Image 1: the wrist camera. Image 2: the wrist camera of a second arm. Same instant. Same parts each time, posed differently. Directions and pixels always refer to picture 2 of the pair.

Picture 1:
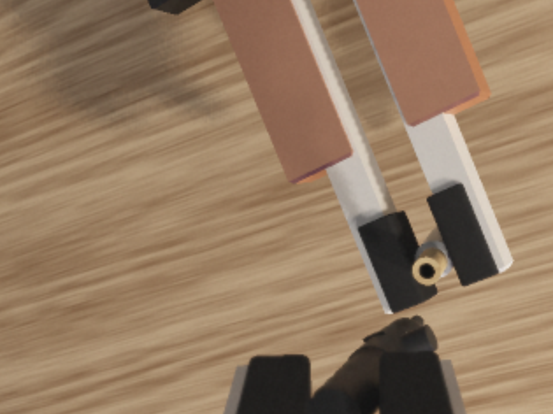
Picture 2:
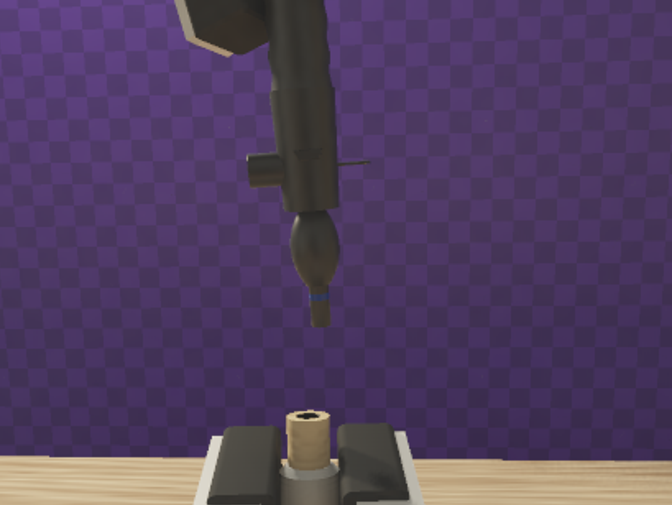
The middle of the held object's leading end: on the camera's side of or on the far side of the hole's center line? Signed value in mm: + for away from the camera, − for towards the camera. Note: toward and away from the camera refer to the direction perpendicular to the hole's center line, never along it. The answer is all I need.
7.4

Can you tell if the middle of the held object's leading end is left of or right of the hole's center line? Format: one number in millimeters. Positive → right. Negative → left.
2.7
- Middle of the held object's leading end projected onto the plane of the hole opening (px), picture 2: (323, 405)

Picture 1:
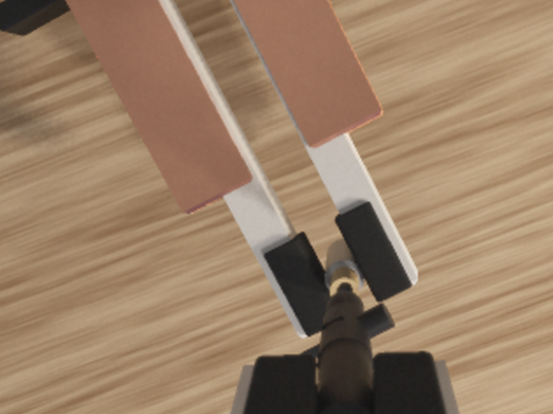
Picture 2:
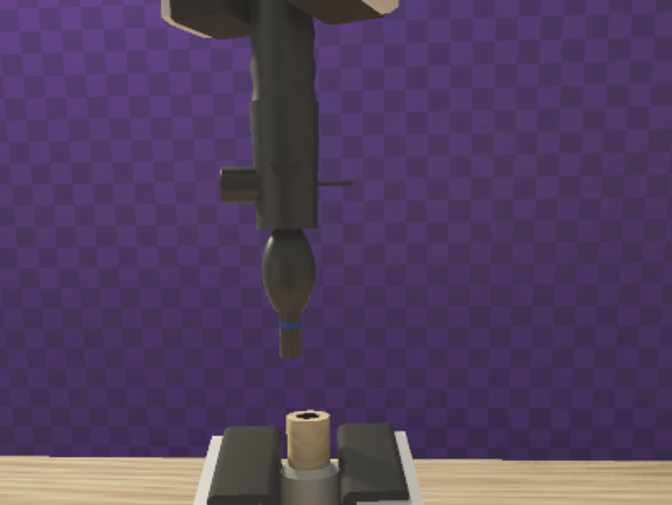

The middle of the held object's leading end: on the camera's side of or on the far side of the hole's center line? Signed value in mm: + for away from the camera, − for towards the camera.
-4.3

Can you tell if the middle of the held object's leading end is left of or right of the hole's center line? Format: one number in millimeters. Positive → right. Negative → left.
-2.5
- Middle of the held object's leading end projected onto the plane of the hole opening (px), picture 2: (293, 422)

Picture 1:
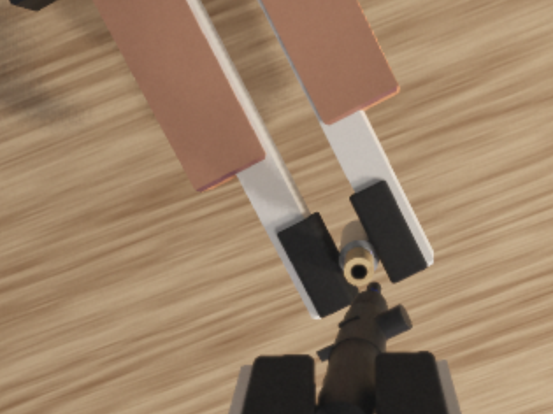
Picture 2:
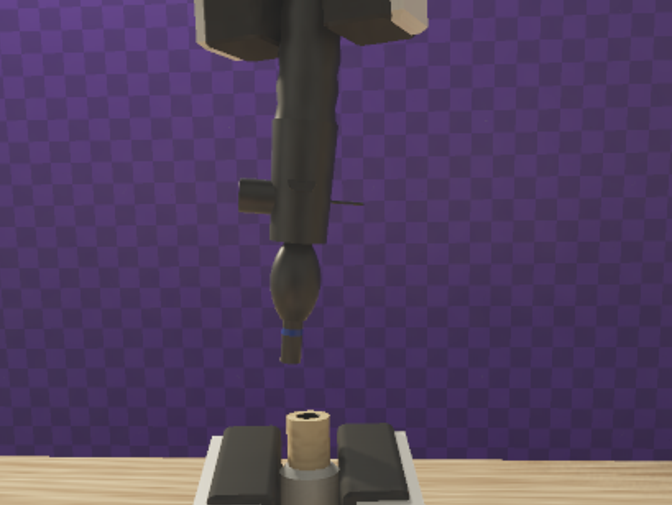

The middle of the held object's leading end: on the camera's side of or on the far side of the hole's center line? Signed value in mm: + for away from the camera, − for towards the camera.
2.6

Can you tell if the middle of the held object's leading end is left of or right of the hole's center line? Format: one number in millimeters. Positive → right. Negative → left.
-2.7
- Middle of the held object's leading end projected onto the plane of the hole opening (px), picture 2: (291, 412)
